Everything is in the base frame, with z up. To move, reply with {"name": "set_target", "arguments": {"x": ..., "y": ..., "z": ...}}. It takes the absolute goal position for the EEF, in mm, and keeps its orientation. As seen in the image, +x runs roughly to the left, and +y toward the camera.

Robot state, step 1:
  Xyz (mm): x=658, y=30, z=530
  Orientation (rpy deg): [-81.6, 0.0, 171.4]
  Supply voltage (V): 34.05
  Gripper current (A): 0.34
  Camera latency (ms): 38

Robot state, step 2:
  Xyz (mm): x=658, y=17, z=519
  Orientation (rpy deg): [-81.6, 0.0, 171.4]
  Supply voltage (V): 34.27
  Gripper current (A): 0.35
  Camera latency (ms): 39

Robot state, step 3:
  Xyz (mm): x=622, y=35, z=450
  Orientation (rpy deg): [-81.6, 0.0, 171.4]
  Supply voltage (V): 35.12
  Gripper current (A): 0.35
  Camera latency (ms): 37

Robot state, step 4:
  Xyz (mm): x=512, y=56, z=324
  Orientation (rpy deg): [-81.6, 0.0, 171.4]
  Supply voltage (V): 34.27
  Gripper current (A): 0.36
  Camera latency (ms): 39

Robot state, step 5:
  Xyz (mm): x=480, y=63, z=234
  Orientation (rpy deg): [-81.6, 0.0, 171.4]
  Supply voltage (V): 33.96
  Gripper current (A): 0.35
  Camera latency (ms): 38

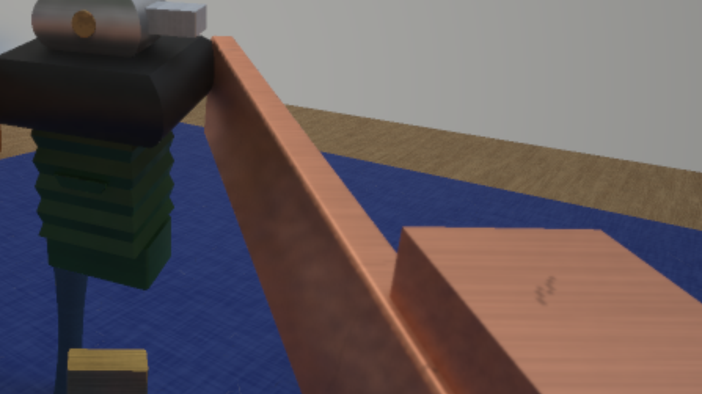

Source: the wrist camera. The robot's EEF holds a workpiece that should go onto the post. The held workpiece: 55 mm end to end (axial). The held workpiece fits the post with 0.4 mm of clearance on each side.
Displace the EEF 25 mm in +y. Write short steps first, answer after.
Now at x=480, y=63, z=234
Move by x=0, y=25, z=0
x: 480 + 0 = 480
y: 63 + 25 = 88
z: 234 + 0 = 234
Answer: {"name": "set_target", "arguments": {"x": 480, "y": 88, "z": 234}}
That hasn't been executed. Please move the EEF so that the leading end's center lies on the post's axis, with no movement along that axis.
{"name": "set_target", "arguments": {"x": 480, "y": 66, "z": 234}}
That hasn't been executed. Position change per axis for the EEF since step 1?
x=-178, y=33, z=-296
